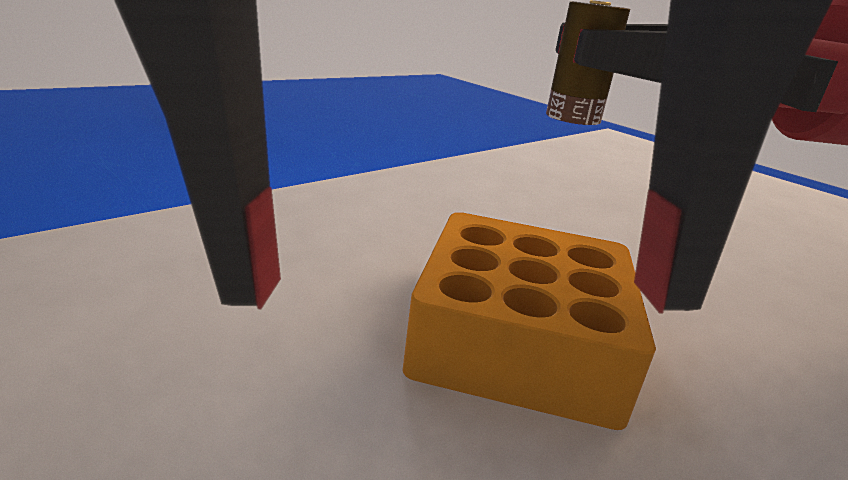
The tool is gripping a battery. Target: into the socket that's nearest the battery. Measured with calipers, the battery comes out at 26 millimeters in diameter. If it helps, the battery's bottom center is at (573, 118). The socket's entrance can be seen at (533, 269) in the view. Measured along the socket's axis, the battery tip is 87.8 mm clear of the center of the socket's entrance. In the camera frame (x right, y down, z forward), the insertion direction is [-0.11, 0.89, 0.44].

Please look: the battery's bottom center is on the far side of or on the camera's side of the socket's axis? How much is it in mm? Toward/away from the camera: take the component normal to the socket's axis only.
7.6 mm to the camera's side
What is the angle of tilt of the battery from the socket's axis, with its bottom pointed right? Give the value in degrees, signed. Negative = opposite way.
0
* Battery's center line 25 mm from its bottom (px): (585, 63)
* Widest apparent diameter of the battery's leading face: 56 px
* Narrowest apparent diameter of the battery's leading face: 11 px
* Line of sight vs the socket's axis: 63°
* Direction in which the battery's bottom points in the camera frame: [-0.11, 0.89, 0.44]
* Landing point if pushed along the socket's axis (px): (535, 276)
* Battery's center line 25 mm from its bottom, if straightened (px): (585, 63)
